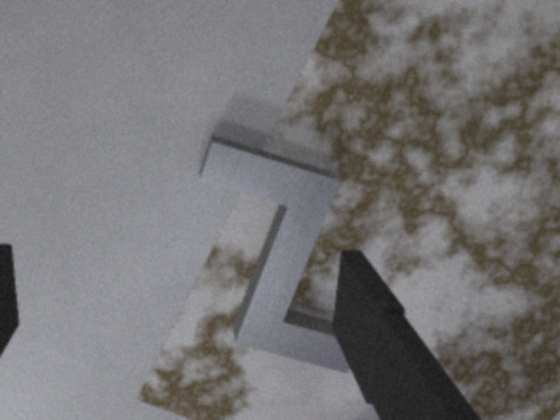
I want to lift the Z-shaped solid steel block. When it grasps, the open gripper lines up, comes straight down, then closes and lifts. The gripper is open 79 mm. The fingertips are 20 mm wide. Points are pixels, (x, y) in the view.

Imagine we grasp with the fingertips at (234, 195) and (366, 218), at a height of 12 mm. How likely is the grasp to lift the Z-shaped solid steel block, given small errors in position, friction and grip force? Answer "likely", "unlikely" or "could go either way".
unlikely
